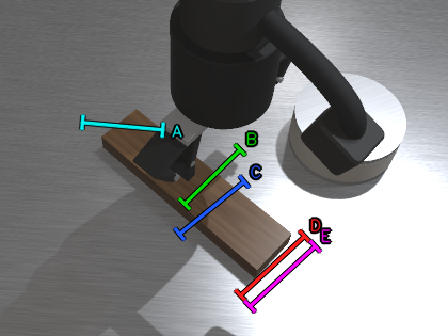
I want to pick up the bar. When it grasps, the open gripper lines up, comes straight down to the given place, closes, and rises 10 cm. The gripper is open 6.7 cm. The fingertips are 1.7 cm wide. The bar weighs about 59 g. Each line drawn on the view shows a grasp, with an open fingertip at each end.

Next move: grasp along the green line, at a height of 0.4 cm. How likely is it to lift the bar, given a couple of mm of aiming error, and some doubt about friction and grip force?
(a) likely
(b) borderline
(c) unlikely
c
